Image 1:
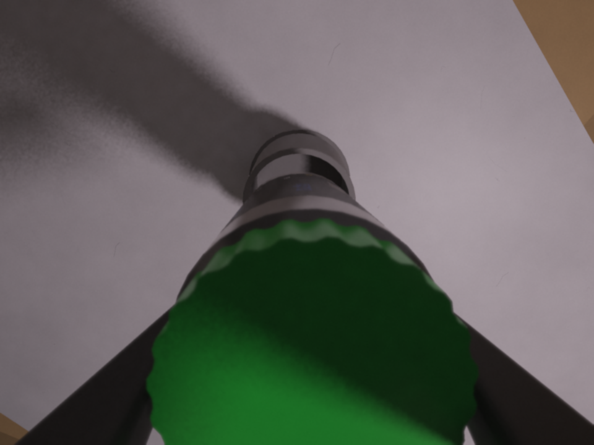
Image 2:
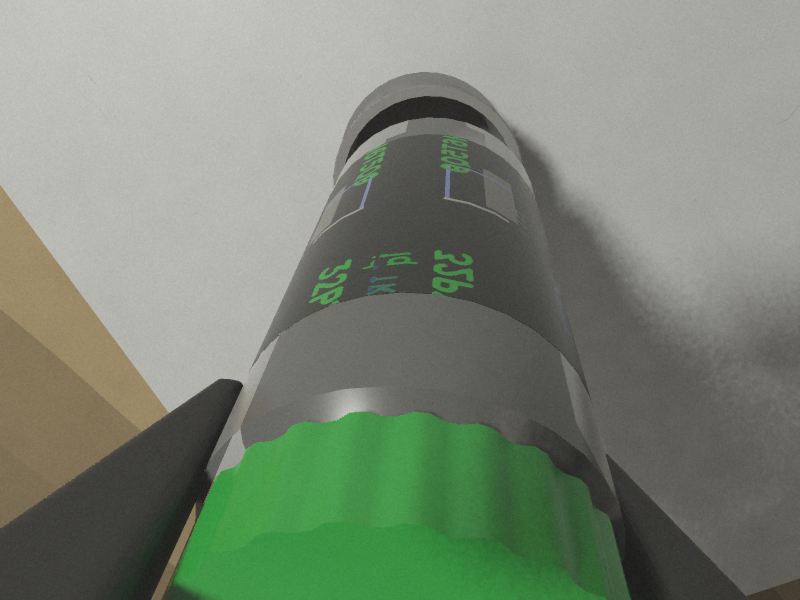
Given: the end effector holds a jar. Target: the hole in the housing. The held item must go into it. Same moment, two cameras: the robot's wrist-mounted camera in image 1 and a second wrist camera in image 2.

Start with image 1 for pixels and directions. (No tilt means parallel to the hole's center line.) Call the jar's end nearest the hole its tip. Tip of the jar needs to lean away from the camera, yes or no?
No
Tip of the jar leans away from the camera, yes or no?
Yes
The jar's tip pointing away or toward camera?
away
